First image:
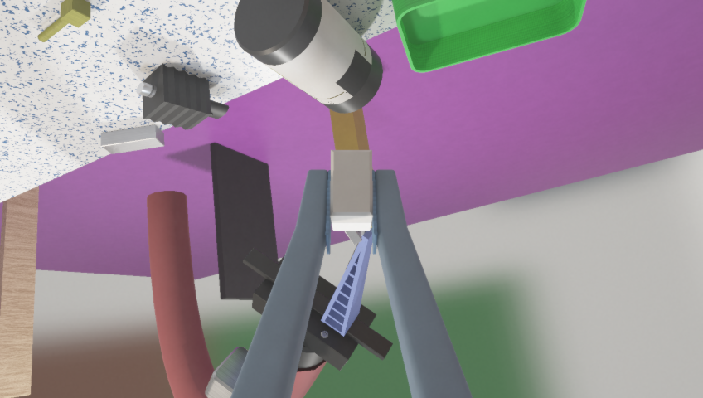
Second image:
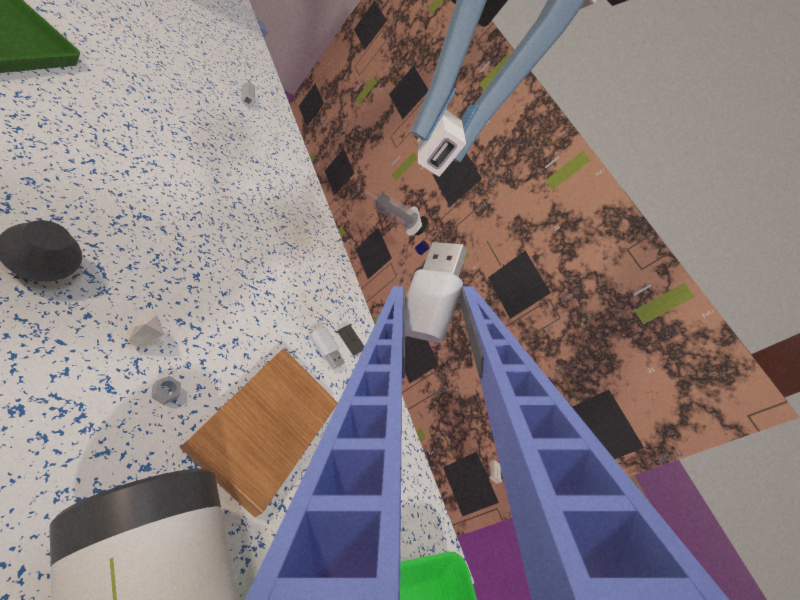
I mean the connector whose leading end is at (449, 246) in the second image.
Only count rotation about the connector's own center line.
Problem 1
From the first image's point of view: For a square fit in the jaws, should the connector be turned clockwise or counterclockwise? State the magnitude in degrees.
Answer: Counterclockwise, 28°
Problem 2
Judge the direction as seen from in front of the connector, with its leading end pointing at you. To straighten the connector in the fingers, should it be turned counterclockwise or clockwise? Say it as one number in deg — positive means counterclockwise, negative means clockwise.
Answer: 28
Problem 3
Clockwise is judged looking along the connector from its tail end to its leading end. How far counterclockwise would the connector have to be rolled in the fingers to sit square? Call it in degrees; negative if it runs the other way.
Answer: -28
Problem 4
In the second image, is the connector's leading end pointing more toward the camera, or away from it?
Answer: Away
